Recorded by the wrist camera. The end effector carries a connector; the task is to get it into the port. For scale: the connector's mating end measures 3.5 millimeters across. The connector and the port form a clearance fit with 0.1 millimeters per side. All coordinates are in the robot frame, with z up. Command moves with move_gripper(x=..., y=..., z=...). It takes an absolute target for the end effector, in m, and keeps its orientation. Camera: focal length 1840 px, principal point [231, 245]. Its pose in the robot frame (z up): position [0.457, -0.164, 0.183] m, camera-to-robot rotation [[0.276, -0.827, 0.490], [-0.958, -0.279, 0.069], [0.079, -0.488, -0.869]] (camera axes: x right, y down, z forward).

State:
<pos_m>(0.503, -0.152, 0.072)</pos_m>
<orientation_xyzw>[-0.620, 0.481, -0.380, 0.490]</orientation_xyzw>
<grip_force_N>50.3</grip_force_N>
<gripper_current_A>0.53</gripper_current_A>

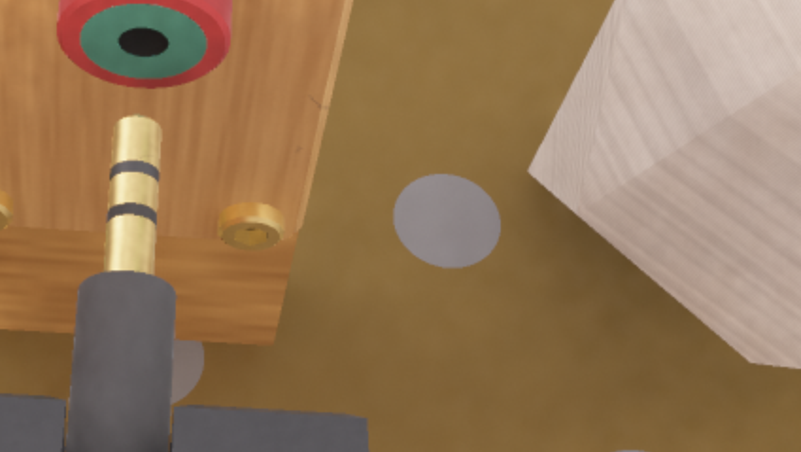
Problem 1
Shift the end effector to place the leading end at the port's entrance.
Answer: move_gripper(x=0.510, y=-0.150, z=0.072)

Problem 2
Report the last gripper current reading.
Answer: 0.53 A
